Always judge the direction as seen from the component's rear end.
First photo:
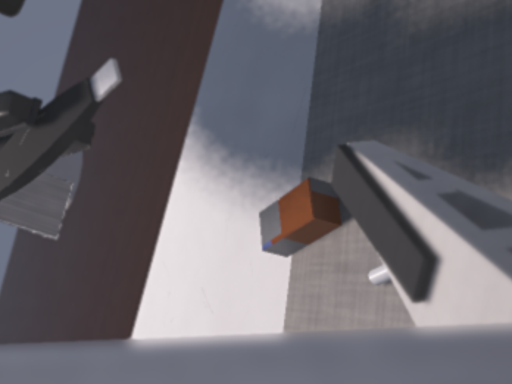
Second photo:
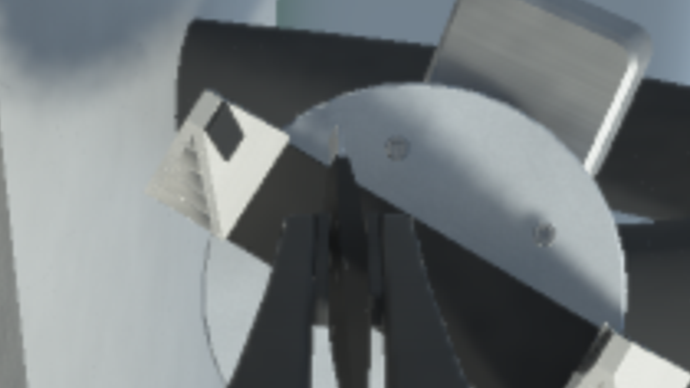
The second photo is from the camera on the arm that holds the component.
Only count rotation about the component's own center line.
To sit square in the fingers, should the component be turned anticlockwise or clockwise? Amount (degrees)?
Anticlockwise, 18°
